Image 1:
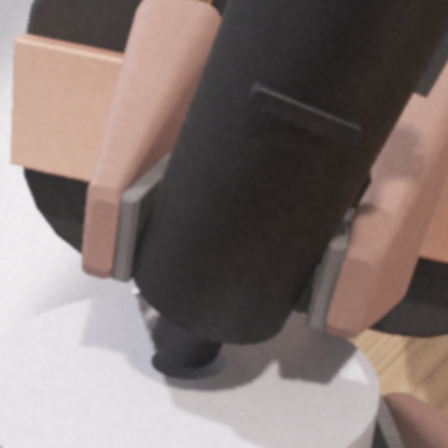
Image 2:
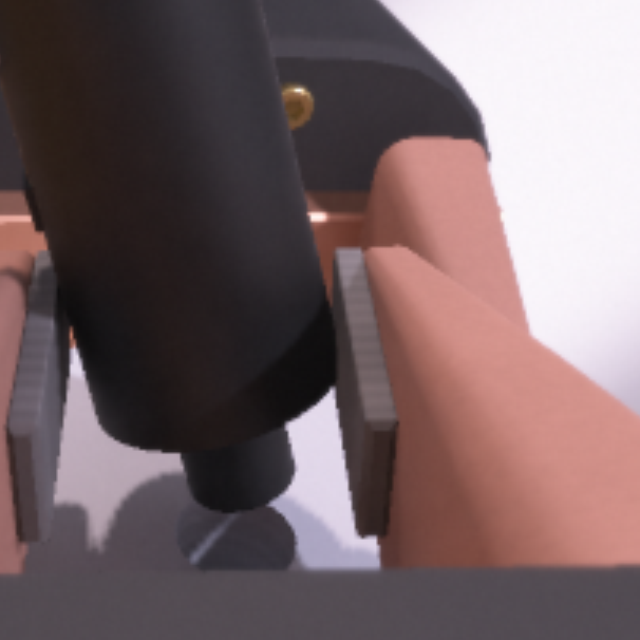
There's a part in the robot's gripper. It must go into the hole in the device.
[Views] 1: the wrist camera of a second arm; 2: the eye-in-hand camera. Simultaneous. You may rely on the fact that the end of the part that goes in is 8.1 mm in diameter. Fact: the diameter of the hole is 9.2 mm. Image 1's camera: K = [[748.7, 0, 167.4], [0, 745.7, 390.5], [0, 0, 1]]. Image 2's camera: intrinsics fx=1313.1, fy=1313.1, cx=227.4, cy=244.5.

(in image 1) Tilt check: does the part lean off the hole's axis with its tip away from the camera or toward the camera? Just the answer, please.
Away
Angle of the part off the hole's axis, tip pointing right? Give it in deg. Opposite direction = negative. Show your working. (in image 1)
Tip at [183, 344]
30 mm back along its center line: [294, 105]
If it were straight, that would be at [188, 66]
The difference has a component of 103.7 px right
At about 10.78 px/mm, that's 103.7 / 10.78 = 9.6 mm
Its rear end leans asin(9.6 / 30) = 19° that way, so its tip points left
Answer: -19
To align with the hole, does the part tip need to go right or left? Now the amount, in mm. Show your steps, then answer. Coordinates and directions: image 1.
Tip at [183, 344], hole at [188, 361]
Gap along the axis ≈ 3.3 mm
Pushed straight in, it lands at [183, 370]
Its miss has a component of 5.0 px left
Scale that way ≈ 8.35 px/mm
Offset = 5.0 / 8.35 = 0.6 mm
Answer: Right, 0.6 mm
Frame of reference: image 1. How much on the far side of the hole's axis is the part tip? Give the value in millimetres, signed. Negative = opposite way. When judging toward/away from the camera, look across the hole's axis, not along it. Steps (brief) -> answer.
Image 1: tip at [183, 344], hole at [188, 361]
Image 2: tip at [243, 481], hole at [236, 536]
Let g be the gap along the axis, d the offset away from image 1's camera, and s the offset to the right in image 1
s ≈ -0.6 mm
In image 1 it looks 1.9 mm out along the axis: 0.89 g + 0.47 d = 1.9
In image 2 it looks 4.0 mm out along the axis: 0.72 g - 0.63 d - 0.27 s = 4.0
Solving: g = 3.3 mm, d = -2.3 mm
Answer: -2.3
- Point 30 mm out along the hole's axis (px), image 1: [193, 99]
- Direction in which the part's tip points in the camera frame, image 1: [-0.32, 0.68, 0.66]
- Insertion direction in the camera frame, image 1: [0.00, 0.87, 0.50]
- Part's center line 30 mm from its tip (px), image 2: [146, 103]
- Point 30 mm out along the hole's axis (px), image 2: [313, 188]
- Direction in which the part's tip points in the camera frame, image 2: [0.22, 0.90, 0.39]
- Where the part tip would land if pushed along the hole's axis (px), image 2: [236, 514]
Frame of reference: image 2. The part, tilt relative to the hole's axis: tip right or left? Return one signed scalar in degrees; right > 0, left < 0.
23
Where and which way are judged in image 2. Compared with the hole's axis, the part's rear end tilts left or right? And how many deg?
Left, 23 deg
